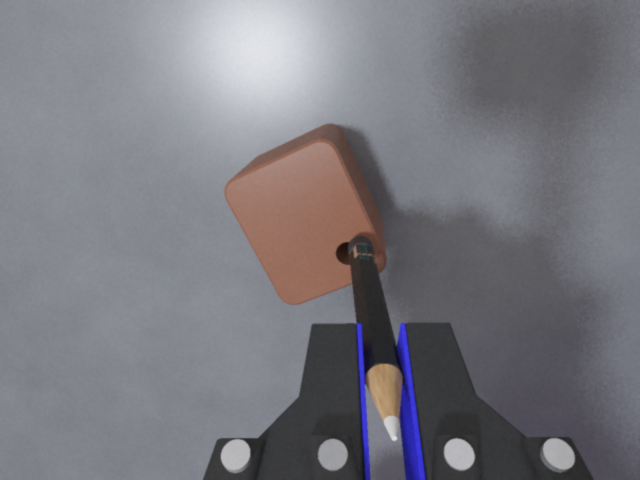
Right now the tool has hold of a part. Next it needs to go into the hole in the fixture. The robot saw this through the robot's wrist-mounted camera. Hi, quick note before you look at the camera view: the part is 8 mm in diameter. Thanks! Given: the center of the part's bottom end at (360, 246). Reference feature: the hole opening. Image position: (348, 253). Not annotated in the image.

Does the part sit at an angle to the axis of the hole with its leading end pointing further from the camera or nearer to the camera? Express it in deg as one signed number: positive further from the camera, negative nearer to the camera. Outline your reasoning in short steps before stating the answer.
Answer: Leading end at (360, 246)
50 mm back along its center line: (373, 320)
If it were straight, that would be at (357, 325)
The difference has a component of 5.3 px nearer to the camera
At about 3.79 px/mm, that's 5.3 / 3.79 = 1.4 mm
Its back end leans asin(1.4 / 50) = 2° that way, so its leading end points further from the camera
So: 2
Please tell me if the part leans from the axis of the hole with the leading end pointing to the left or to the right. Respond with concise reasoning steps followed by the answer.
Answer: Leading end at (360, 246)
50 mm back along its center line: (373, 320)
If it were straight, that would be at (357, 325)
The difference has a component of 15.2 px to the right
At about 4.37 px/mm, that's 15.2 / 4.37 = 3.5 mm
Its back end leans asin(3.5 / 50) = 4° that way, so its leading end points to the left
So: Left
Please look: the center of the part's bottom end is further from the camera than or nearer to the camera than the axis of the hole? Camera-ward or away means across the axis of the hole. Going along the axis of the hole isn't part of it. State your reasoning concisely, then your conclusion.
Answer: Leading end at (360, 246), hole at (348, 253)
Gap along the axis ≈ 3.9 mm
Pushed straight in, it lands at (360, 241)
Its miss has a component of 12.3 px nearer to the camera
Scale that way ≈ 2.74 px/mm
Offset = 12.3 / 2.74 = 4.5 mm
So: Nearer
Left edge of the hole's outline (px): (335, 252)
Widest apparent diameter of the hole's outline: 25 px
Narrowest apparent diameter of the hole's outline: 23 px
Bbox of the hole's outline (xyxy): [335, 241, 360, 265]
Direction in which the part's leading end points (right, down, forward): [0.02, -0.33, 0.94]
